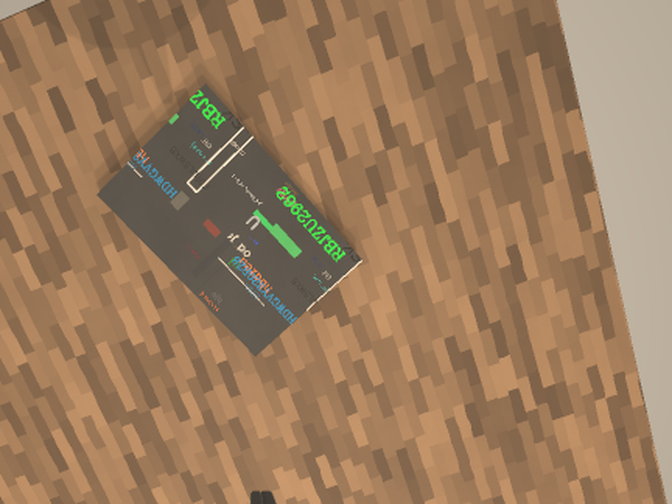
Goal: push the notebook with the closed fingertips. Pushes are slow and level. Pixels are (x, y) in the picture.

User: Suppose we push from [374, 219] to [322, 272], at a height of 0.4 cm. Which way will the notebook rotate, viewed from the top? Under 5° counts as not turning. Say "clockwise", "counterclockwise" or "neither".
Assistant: clockwise
